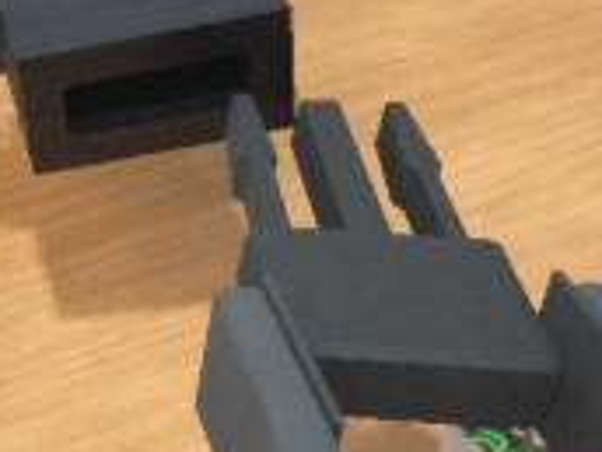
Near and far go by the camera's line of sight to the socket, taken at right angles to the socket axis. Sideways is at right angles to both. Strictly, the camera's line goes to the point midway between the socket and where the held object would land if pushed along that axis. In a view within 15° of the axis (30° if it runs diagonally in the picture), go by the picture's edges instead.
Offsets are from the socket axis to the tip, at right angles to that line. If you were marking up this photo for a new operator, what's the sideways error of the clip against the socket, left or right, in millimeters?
Right, 16 mm

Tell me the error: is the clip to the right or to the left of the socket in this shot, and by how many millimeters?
To the right, 16 millimeters

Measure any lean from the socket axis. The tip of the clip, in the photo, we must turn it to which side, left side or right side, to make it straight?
left

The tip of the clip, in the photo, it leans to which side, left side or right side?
right

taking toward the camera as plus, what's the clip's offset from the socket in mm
-11 mm

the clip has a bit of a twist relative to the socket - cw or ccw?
cw
